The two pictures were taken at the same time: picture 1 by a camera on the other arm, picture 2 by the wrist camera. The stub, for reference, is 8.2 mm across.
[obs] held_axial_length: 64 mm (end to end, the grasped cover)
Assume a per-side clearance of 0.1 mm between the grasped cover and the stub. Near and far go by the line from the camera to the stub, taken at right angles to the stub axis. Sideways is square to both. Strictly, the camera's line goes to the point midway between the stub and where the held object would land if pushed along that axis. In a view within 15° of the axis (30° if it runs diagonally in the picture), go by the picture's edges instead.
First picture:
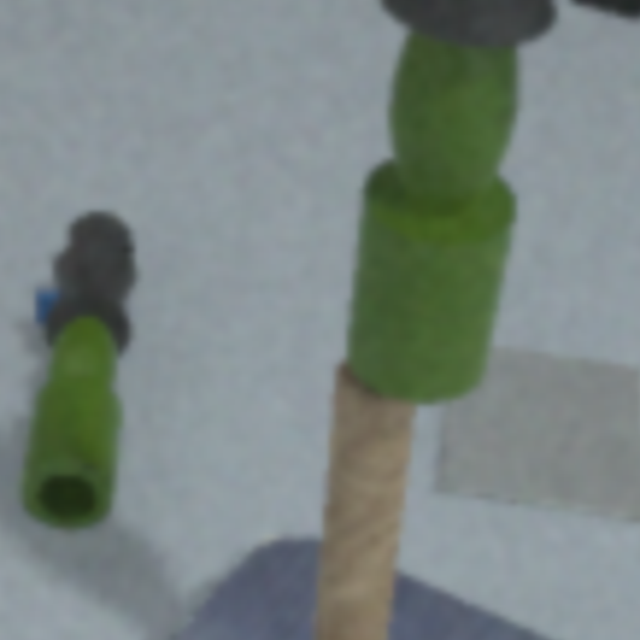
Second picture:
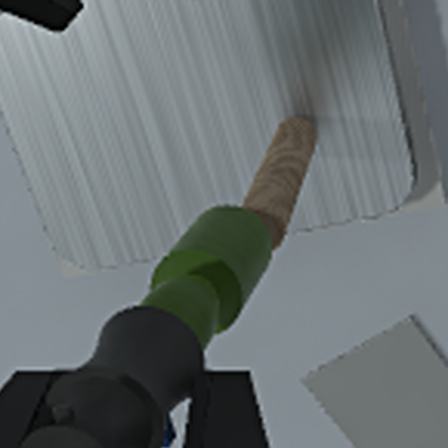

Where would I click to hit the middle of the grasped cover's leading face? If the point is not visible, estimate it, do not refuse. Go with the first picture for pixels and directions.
(416, 356)
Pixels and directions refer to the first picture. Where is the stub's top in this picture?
(377, 371)
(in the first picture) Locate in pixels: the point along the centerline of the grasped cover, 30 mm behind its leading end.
(456, 88)
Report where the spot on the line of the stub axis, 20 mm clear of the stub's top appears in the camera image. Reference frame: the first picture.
(394, 194)
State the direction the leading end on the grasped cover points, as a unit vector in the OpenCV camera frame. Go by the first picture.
[-0.01, 0.56, 0.83]
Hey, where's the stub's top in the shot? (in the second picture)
(258, 231)
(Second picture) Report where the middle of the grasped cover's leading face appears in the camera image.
(231, 244)
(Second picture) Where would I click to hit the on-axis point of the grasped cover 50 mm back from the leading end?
(116, 404)
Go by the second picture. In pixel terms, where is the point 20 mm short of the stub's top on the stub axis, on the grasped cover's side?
(235, 289)
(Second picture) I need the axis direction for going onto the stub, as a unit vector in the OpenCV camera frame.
[0.15, -0.42, 0.90]
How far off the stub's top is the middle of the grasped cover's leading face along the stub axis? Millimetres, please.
3.6 mm
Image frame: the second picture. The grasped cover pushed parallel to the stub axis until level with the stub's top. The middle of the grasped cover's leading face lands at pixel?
(235, 235)
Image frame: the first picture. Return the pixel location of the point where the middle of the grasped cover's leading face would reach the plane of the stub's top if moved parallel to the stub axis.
(412, 386)
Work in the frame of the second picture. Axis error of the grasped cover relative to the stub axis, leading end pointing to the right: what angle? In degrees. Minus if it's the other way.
5
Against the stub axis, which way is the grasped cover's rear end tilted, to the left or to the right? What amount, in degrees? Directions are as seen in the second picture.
left, 5°
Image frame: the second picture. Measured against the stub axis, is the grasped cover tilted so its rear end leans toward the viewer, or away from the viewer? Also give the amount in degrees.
toward, 1°
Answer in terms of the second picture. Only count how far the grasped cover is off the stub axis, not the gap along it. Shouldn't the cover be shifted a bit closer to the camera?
Yes
